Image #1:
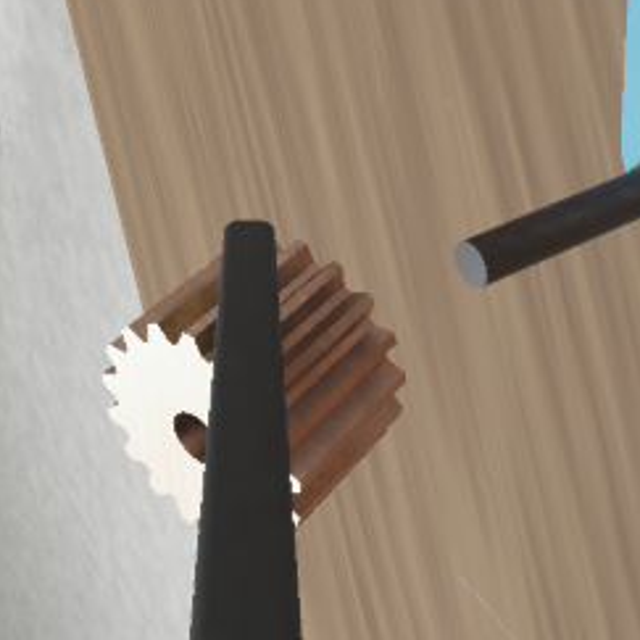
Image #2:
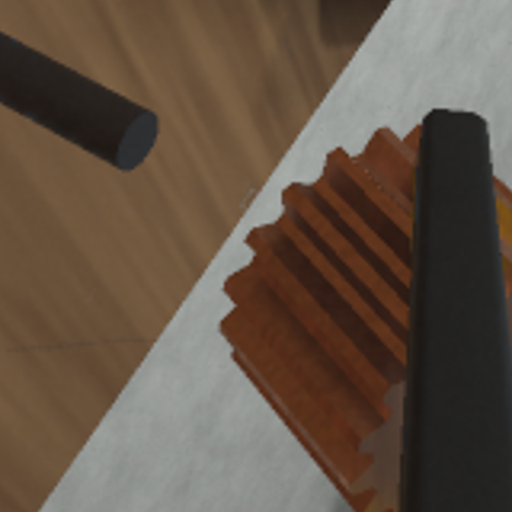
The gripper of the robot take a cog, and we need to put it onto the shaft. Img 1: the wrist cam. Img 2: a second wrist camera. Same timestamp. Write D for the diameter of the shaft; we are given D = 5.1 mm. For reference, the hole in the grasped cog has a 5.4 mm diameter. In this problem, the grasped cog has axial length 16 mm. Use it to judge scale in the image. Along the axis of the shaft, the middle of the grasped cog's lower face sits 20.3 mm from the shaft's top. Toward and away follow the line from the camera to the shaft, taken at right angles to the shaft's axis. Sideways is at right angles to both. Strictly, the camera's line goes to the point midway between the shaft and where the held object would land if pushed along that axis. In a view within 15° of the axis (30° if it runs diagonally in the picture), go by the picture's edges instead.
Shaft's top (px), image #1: (470, 264)
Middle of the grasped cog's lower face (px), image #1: (305, 338)
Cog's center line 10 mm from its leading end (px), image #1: (240, 398)
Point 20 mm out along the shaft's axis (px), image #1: (308, 333)
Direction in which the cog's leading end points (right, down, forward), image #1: [0.62, -0.36, 0.69]
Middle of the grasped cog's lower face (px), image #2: (350, 251)
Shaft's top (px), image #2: (138, 141)
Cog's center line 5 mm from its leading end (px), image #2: (390, 294)
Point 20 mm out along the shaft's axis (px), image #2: (346, 254)
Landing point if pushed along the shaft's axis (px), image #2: (138, 136)
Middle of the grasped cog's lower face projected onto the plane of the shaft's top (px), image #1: (469, 268)
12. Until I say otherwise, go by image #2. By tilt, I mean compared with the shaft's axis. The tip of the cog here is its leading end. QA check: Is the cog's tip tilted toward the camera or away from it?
The tip is tilted 14° away from the camera.
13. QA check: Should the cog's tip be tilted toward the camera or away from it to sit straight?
The tip should be tilted 14° toward the camera.
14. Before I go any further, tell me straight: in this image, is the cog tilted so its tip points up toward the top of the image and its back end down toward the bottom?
Yes
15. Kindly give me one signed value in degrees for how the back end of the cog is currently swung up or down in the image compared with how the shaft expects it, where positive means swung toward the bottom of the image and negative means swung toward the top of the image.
+15°
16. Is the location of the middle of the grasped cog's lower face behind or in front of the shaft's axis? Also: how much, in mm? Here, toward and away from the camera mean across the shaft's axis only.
0.4 mm in front
